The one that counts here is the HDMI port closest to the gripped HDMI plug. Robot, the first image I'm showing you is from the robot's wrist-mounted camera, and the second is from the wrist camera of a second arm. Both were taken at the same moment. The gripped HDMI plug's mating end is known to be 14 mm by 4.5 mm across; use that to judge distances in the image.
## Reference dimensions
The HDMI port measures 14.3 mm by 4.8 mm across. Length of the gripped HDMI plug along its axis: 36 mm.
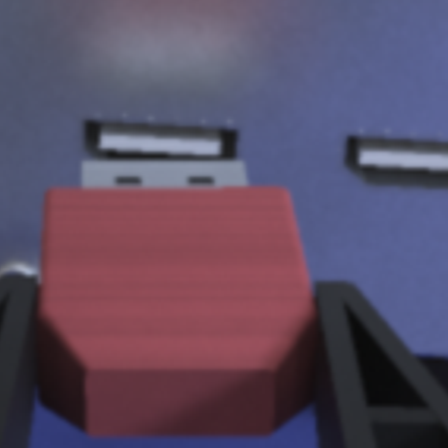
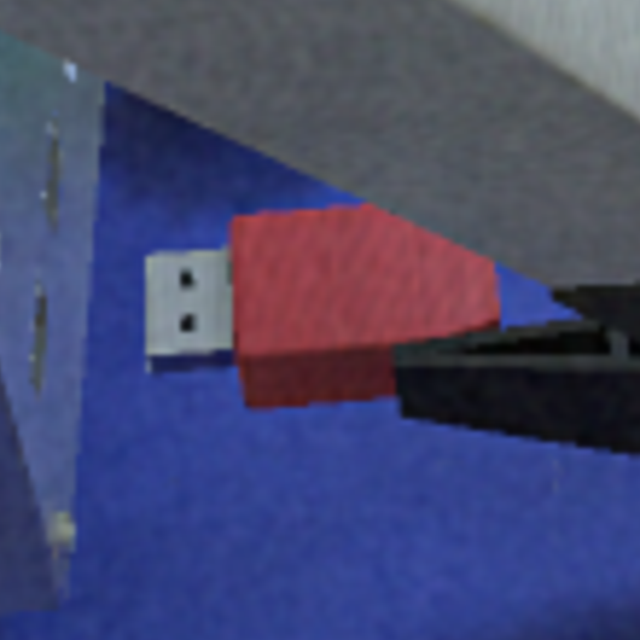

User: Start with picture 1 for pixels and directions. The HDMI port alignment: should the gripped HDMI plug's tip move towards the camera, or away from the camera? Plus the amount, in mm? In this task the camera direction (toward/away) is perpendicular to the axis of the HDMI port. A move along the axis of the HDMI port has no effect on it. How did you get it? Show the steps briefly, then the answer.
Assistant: Picture 1: tip at (162, 183), HDMI port at (159, 148)
Picture 2: tip at (148, 320), HDMI port at (39, 341)
Let g be the gap along the axis, d the offset away from picture 1's camera, and s the offset to the right in picture 1
s ≈ 0.3 mm
In picture 1 it looks 3.0 mm out along the axis: 0.39 g + 0.92 d = 3.0
In picture 2 it looks 11.0 mm out along the axis: 0.98 g + 0.12 d + 0.13 s = 11.0
Solving: g = 11.4 mm, d = -1.6 mm
Answer: 1.6 mm away

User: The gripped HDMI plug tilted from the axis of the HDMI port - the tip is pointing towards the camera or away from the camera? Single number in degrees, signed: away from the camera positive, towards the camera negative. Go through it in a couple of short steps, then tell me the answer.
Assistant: Tip at (162, 183)
30 mm back along its center line: (176, 362)
If it were straight, that would be at (156, 352)
The difference has a component of 8.6 px away from the camera
At about 12.33 px/mm, that's 8.6 / 12.33 = 0.7 mm
Its rear end leans asin(0.7 / 30) = 1° that way, so its tip points towards the camera
Answer: -1

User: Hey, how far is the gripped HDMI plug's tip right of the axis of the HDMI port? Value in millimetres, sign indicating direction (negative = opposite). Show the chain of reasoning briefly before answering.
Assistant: Tip at (162, 183), HDMI port at (159, 148)
Gap along the axis ≈ 11.3 mm
Pushed straight in, it lands at (164, 133)
Its miss has a component of 3.7 px right
Scale that way ≈ 10.73 px/mm
Offset = 3.7 / 10.73 = 0.3 mm
Answer: +0.3

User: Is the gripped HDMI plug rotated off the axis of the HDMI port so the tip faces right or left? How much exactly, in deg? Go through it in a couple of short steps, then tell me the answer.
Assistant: Tip at (162, 183)
30 mm back along its center line: (176, 362)
If it were straight, that would be at (156, 352)
The difference has a component of 20.7 px right
At about 13.91 px/mm, that's 20.7 / 13.91 = 1.5 mm
Its rear end leans asin(1.5 / 30) = 3° that way, so its tip points left
Answer: 3 degrees left
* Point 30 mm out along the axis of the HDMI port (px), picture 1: (153, 297)
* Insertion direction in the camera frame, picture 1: [0.05, -0.32, 0.94]
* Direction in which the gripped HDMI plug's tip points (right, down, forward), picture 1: [0.00, -0.35, 0.94]
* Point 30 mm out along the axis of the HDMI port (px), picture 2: (333, 321)
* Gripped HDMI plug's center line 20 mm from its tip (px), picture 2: (345, 303)
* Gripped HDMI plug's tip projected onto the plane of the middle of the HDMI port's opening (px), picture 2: (36, 328)

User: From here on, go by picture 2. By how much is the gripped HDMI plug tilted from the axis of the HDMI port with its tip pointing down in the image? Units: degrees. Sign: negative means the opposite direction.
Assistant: +1
